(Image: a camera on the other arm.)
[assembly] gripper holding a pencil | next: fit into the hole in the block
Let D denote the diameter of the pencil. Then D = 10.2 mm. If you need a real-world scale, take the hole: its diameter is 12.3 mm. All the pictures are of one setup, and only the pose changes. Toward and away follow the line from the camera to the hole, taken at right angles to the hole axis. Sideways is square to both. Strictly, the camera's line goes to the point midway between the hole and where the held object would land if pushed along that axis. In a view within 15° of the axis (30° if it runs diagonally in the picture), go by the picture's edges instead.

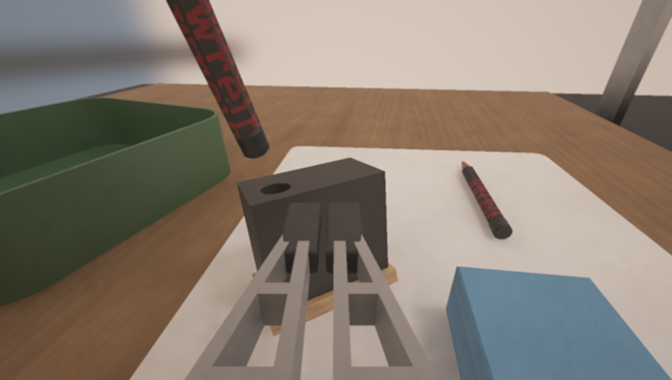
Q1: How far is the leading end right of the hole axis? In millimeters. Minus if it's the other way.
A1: -4.2

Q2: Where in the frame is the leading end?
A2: [257, 151]

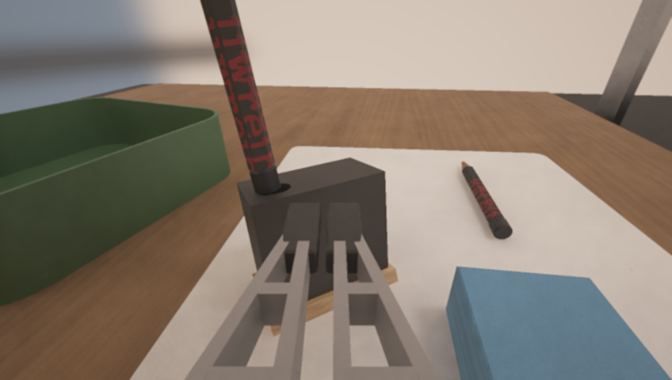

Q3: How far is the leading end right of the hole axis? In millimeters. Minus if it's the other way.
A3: -2.8

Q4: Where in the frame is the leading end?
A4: [268, 190]

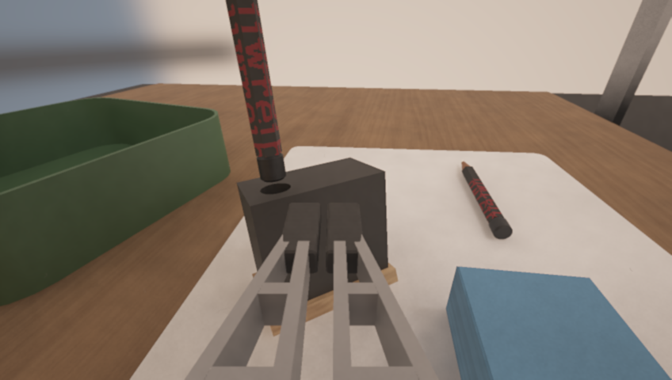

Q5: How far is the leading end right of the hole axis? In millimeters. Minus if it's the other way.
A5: 0.0

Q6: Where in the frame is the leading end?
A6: [273, 178]

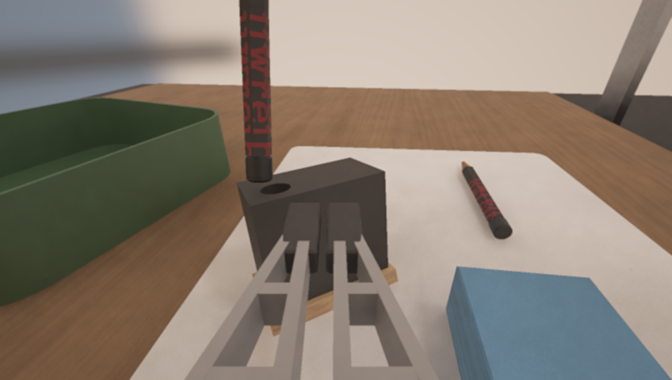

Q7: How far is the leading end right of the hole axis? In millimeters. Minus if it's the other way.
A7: -5.5

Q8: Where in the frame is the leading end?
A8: [259, 180]

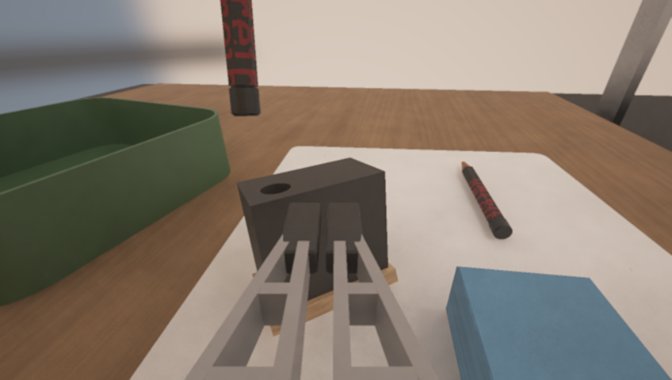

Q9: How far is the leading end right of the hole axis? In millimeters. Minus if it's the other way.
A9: -5.6

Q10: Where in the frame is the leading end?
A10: [246, 116]

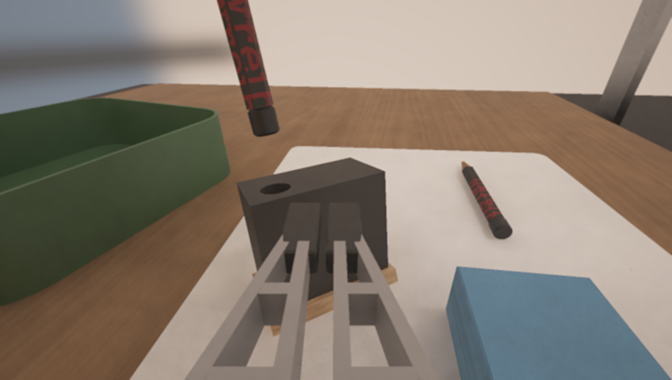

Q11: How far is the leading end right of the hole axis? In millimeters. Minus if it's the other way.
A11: +0.6

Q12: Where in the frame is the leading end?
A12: [267, 134]

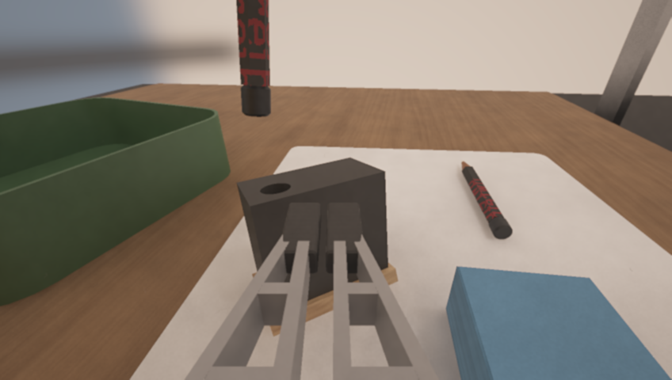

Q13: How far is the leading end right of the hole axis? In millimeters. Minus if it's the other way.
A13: -2.0

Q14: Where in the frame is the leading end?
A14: [256, 115]

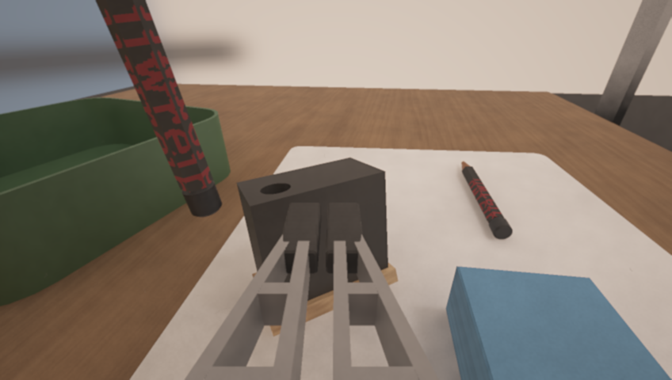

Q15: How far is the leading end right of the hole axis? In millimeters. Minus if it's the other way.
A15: -25.0

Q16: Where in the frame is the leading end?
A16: [207, 210]
